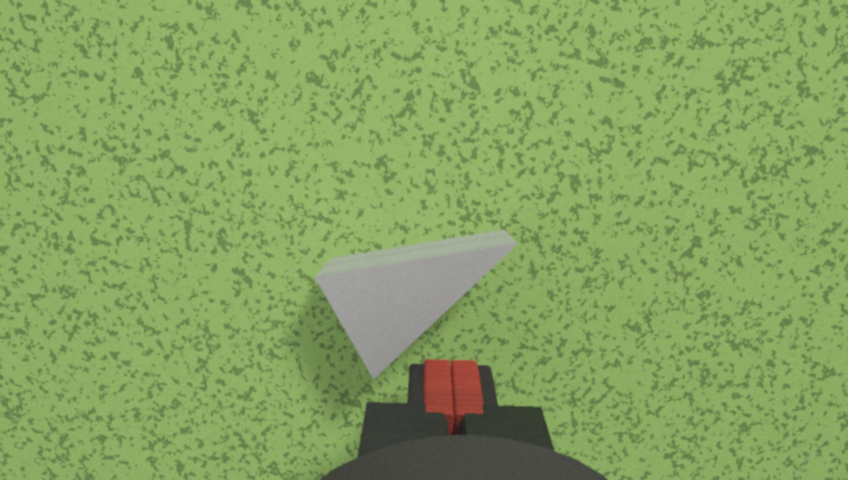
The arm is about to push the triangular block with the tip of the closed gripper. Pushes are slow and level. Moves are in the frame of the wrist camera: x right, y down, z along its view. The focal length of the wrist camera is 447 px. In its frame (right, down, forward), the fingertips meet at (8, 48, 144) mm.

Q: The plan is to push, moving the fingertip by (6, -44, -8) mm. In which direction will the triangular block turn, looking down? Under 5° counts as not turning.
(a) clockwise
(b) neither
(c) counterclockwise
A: c

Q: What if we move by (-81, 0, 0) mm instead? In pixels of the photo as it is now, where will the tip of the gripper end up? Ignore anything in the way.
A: (196, 388)
